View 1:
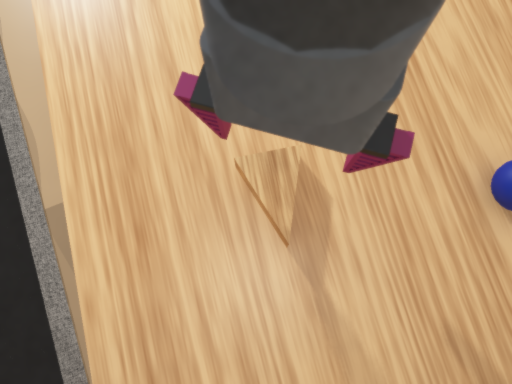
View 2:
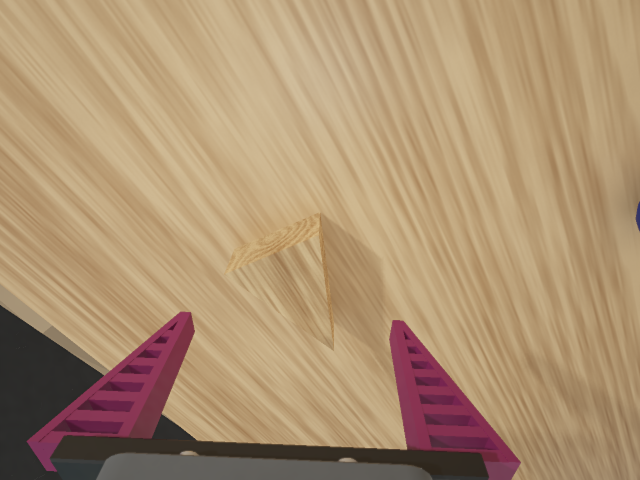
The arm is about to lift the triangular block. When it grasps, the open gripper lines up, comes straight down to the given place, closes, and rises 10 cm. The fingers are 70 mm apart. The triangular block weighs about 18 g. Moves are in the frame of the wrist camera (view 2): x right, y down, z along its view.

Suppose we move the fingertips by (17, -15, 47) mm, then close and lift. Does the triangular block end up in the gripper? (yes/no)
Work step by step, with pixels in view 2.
Open fingertips: (262, 269) and (407, 275)
Their height above the table: 5 mm
Way in: a finger hits the triangular block at (257, 297).
Answer: no

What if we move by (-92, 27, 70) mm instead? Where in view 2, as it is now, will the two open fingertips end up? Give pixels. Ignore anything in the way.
(68, 342) and (197, 348)

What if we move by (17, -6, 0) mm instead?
(240, 306) and (438, 314)

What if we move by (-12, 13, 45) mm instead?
(201, 328) and (347, 334)

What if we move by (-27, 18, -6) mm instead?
(107, 379) and (314, 387)
